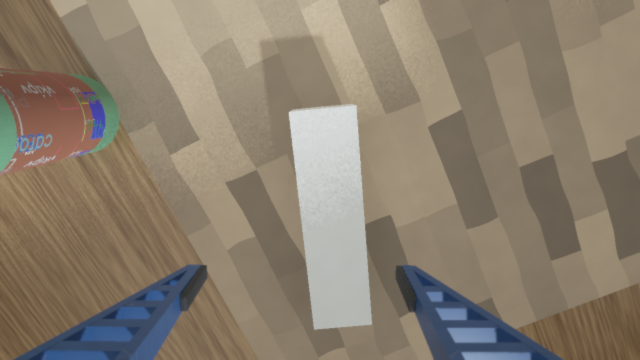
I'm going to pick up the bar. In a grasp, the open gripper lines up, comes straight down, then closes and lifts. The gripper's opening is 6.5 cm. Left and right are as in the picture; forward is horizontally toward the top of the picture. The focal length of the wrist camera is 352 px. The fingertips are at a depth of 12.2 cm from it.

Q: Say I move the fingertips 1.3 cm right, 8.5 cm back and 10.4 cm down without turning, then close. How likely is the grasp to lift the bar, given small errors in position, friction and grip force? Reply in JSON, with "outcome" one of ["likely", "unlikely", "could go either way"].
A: {"outcome": "could go either way"}

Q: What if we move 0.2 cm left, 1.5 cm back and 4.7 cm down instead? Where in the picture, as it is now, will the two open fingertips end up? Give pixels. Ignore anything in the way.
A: (236, 252) and (370, 253)

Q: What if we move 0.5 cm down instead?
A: (212, 263) and (392, 264)

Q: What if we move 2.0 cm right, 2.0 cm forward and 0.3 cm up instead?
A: (262, 219) and (462, 220)

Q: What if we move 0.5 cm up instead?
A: (203, 278) and (399, 279)

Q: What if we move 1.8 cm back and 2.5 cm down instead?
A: (229, 279) and (381, 280)

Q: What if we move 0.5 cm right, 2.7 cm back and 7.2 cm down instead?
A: (260, 252) and (375, 252)

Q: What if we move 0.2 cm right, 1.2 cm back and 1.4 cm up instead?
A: (202, 329) and (408, 330)

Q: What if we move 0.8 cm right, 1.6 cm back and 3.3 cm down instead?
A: (251, 268) and (396, 268)
